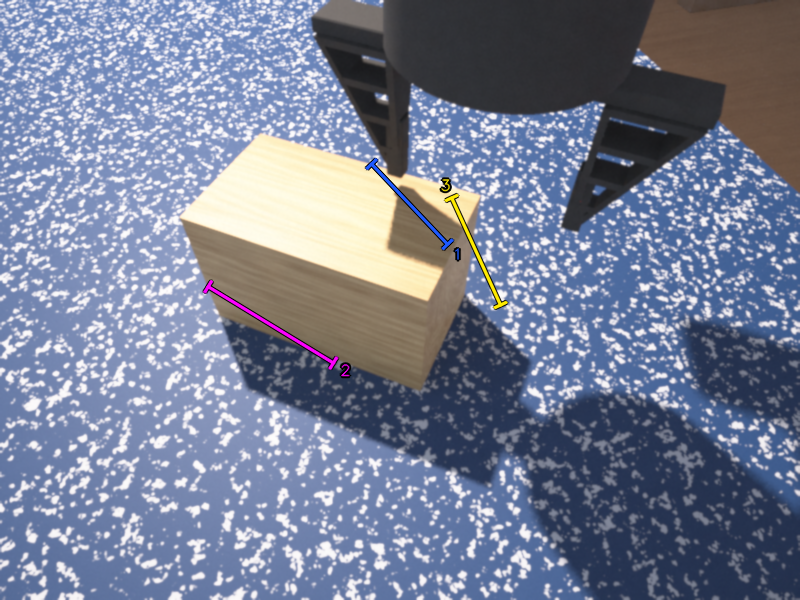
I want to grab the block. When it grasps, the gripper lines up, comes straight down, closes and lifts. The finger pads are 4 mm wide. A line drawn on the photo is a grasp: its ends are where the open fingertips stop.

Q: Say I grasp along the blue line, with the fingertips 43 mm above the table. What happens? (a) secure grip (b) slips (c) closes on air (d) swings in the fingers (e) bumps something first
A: e
